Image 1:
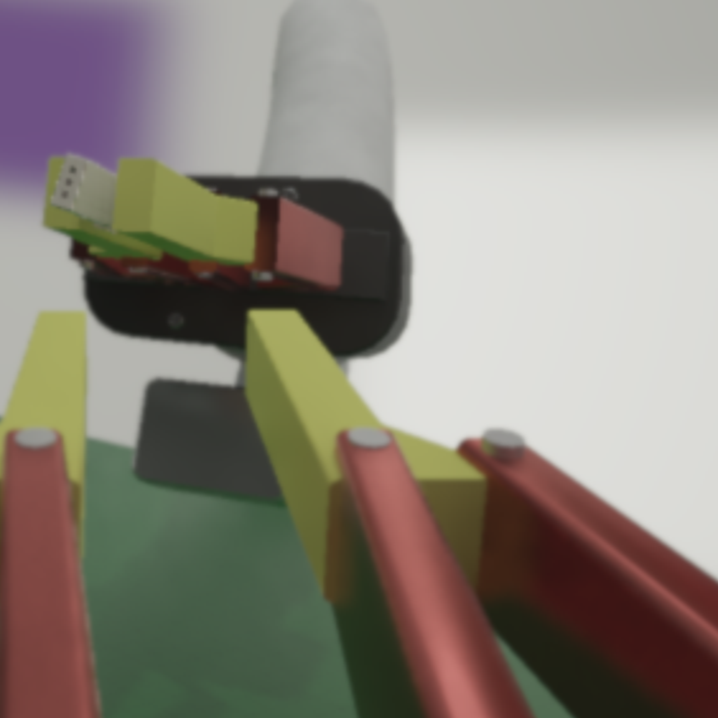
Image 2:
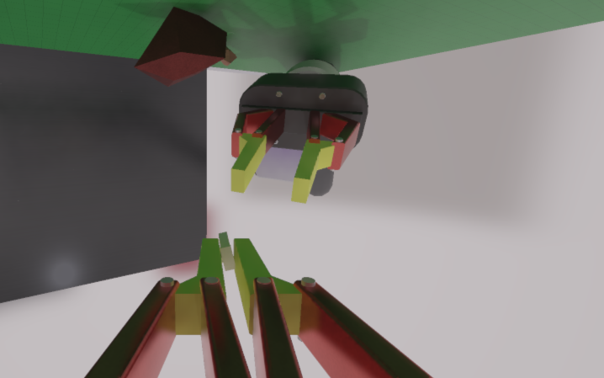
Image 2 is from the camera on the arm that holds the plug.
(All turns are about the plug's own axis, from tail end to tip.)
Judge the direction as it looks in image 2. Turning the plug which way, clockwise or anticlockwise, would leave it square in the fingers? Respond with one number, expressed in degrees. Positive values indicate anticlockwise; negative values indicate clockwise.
-14
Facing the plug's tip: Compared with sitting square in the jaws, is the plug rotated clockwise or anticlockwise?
Clockwise
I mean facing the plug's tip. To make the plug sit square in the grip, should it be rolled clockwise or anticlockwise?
Anticlockwise
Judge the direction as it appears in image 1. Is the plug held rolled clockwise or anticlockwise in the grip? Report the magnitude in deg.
14° clockwise
